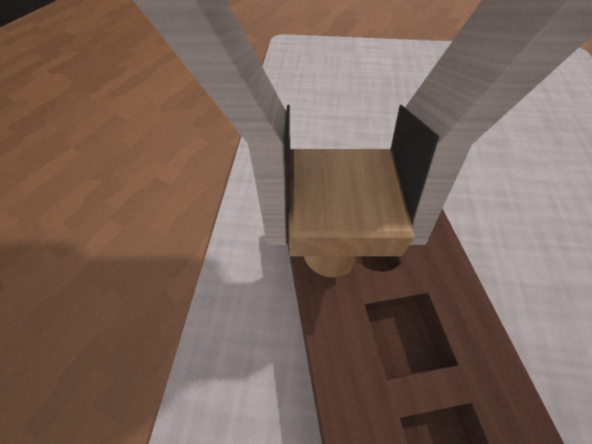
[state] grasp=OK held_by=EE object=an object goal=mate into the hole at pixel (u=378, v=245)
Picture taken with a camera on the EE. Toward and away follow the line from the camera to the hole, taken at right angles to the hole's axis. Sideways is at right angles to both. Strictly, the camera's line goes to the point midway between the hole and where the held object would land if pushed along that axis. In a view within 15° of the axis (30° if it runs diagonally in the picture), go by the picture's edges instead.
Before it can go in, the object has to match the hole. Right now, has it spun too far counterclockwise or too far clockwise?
clockwise

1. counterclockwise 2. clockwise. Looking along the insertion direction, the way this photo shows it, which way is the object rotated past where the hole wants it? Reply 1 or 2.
2

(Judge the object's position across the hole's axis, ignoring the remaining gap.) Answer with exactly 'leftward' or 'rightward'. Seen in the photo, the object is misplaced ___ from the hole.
leftward

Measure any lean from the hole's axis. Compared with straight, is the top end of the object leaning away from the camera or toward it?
Away

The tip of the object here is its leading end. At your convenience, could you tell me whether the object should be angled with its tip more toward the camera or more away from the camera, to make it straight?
Away

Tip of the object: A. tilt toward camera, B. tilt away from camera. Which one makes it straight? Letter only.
B

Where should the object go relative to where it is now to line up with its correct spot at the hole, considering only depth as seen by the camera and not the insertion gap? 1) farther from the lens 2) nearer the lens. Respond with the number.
1

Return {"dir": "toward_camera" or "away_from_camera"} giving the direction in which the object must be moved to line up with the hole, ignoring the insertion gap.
{"dir": "away_from_camera"}

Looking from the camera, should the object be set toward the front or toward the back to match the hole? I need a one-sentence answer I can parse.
It should be set toward the back.
